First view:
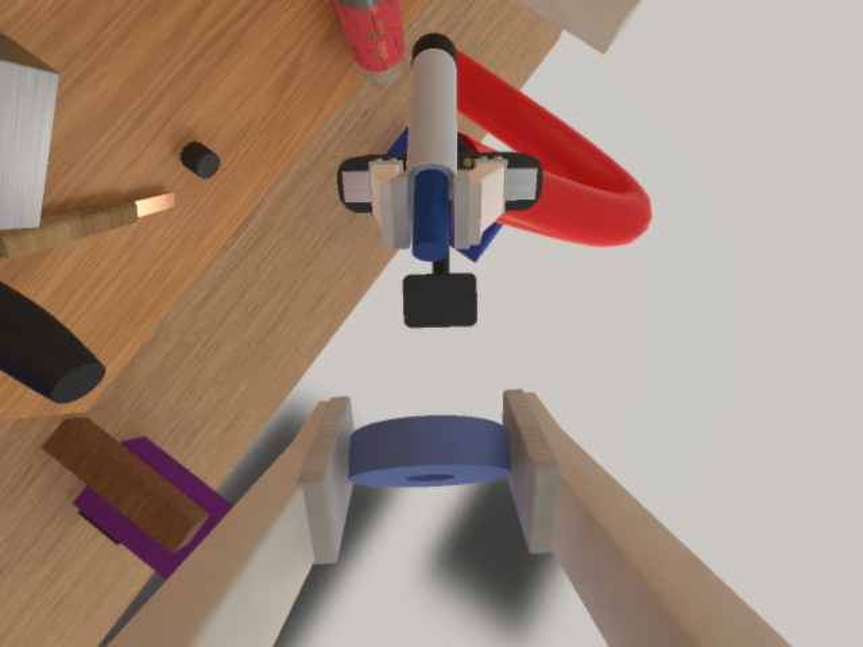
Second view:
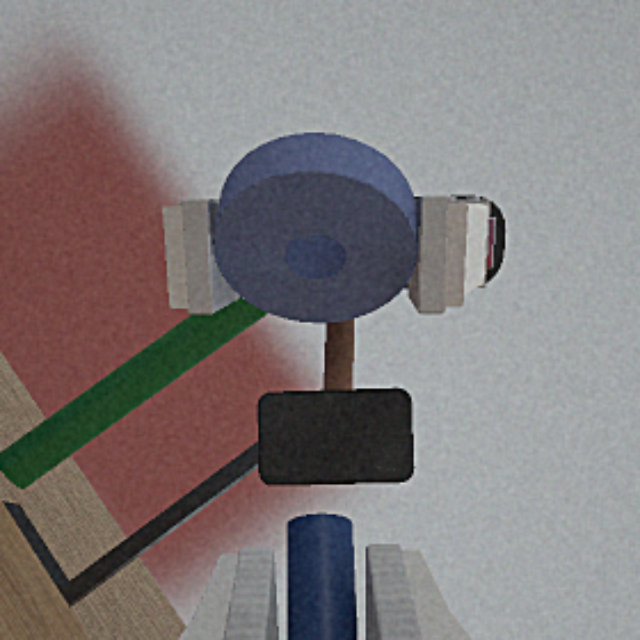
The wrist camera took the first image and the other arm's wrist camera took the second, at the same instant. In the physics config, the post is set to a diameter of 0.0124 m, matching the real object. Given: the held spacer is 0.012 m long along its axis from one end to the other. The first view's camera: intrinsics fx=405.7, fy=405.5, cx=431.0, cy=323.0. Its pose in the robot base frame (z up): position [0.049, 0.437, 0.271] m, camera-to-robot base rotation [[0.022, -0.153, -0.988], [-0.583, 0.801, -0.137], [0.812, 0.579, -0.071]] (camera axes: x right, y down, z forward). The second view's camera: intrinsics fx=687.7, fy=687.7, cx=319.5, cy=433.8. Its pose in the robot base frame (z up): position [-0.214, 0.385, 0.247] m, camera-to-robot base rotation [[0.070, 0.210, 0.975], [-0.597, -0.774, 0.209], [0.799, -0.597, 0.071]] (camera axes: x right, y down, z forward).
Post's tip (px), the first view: (430, 252)
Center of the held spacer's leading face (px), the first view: (428, 435)
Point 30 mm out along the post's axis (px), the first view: (428, 334)
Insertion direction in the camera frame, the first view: [0.02, -0.93, 0.37]
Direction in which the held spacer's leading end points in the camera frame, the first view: [-0.04, -0.88, 0.47]
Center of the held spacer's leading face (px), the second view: (315, 257)
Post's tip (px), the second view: (319, 524)
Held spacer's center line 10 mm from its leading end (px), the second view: (317, 225)
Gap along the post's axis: 60.4 mm
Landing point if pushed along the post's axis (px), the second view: (322, 518)
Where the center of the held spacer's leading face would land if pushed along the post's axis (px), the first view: (432, 257)
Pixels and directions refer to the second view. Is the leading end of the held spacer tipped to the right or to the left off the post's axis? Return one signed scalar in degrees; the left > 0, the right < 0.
4
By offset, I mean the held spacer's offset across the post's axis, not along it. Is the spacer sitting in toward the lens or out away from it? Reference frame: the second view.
in
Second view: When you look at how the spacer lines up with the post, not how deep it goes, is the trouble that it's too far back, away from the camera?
No
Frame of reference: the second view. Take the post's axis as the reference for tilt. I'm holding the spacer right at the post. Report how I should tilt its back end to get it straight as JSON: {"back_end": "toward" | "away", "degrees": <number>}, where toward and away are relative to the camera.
{"back_end": "toward", "degrees": 6}
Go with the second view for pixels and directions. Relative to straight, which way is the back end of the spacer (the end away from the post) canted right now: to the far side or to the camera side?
Far side
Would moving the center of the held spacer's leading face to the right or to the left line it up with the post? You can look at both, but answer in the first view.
Left
